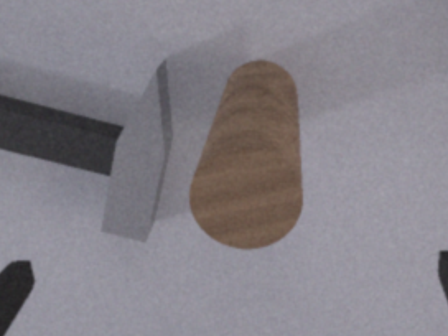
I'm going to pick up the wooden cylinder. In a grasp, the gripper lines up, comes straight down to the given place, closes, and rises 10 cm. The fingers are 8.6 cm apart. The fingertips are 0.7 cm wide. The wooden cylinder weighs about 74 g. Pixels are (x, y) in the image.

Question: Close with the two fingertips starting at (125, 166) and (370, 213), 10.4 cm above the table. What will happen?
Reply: It's held firmly, and lifts cleanly.
